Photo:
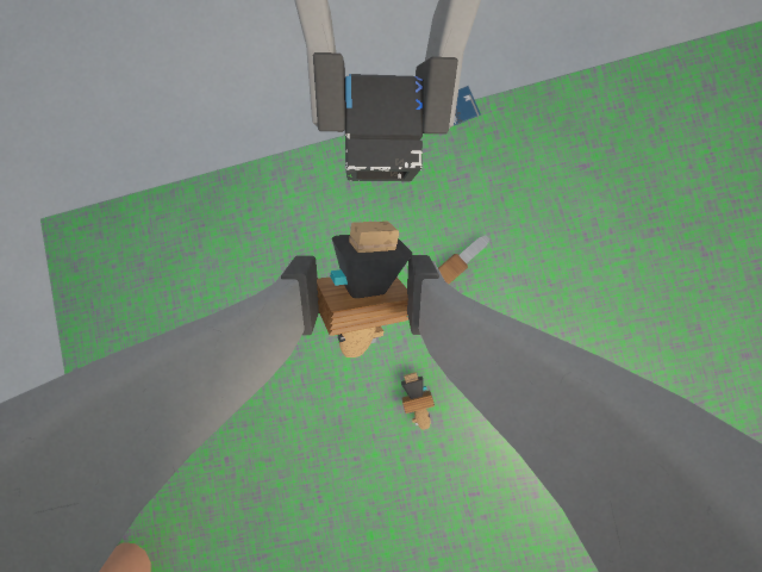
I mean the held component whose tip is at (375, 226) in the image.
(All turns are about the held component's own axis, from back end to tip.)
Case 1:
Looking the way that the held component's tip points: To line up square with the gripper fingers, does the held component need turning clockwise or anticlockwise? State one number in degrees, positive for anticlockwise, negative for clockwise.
25
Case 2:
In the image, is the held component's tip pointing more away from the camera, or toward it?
Toward
